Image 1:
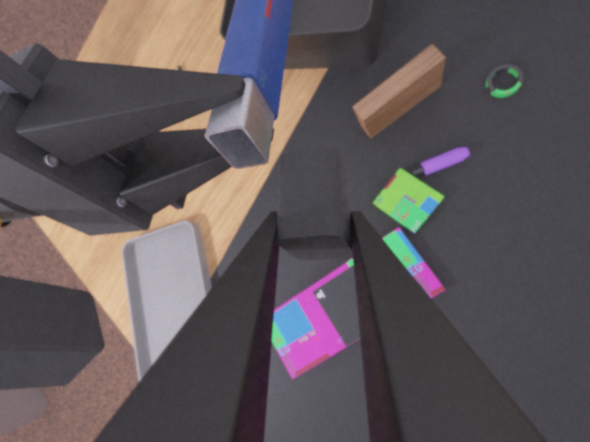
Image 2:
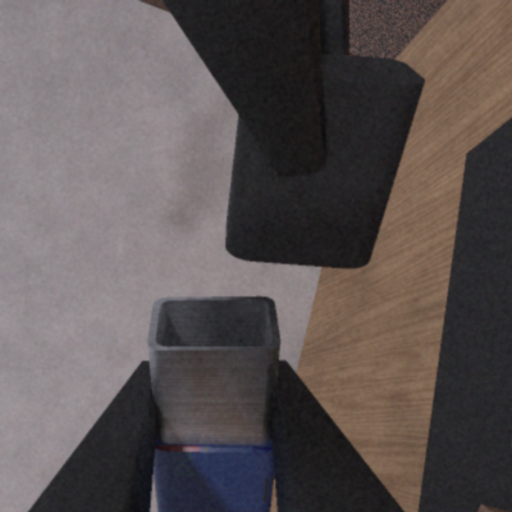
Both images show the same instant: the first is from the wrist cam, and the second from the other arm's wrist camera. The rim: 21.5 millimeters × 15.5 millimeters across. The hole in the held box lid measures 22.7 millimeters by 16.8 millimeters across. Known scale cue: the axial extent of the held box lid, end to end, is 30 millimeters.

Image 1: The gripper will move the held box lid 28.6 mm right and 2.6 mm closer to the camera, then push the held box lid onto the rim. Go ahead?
No. That move goes the wrong way. Swing the held box lid's back end 4° left and 4° closer to the camera, pivoting on its leading end. Shift the held box lid 28.6 mm left and 2.6 mm closer to the camera. Then push it straight on.
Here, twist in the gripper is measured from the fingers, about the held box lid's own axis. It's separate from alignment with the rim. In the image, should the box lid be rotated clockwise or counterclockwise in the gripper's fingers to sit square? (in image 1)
clockwise
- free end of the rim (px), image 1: (238, 149)
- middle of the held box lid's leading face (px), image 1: (316, 169)
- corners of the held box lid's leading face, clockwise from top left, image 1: (275, 154), (336, 143), (351, 181), (300, 189)
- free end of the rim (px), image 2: (213, 321)
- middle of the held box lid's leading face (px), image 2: (294, 240)
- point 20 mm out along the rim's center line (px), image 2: (213, 208)
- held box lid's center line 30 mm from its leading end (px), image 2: (329, 67)
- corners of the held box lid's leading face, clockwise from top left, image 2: (226, 213), (355, 222), (374, 271), (224, 260)
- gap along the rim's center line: 2.3 mm
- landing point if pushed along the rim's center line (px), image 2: (293, 250)
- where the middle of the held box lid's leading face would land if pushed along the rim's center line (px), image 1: (316, 164)
